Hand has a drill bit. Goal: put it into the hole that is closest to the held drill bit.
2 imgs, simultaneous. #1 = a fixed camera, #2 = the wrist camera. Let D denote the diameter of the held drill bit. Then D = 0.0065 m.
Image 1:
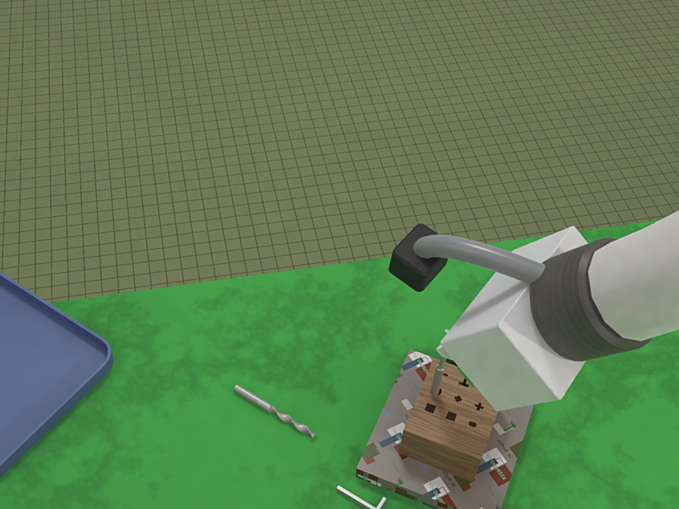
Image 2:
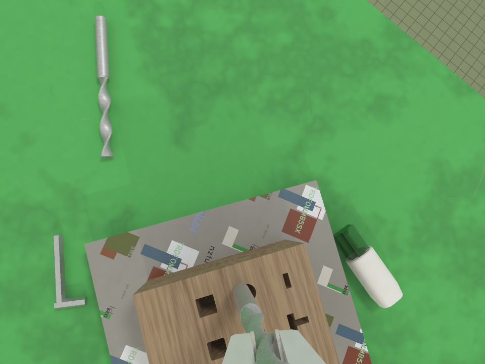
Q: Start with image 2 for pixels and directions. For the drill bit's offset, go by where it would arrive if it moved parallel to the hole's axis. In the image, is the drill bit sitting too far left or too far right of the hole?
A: Left

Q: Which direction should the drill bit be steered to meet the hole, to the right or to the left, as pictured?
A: It should be steered to the right.

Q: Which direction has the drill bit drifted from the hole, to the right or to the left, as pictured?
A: It has drifted to the left.

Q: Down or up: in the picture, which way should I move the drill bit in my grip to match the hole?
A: down
